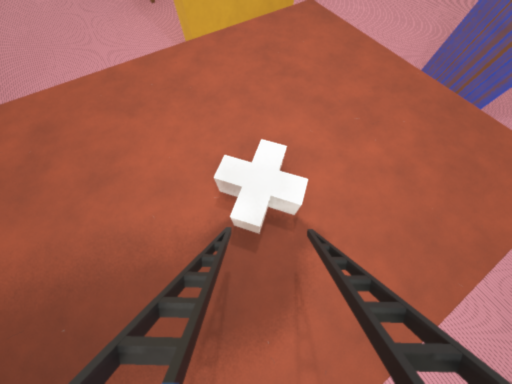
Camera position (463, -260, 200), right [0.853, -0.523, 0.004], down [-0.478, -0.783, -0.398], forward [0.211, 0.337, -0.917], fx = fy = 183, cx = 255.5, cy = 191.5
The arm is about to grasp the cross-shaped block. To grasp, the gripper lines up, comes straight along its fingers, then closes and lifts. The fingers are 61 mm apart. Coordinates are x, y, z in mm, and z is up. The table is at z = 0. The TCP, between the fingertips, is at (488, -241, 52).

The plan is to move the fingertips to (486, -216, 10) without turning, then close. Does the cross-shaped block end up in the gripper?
Yes

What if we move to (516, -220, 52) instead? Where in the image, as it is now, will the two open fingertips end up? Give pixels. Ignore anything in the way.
(247, 194) and (317, 195)

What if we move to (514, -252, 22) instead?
(263, 232) and (327, 234)

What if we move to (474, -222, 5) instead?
(216, 231) and (274, 233)

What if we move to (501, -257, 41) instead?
(256, 242) and (328, 243)

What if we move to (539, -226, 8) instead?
(269, 203) and (324, 204)

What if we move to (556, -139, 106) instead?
(238, 64) and (314, 65)
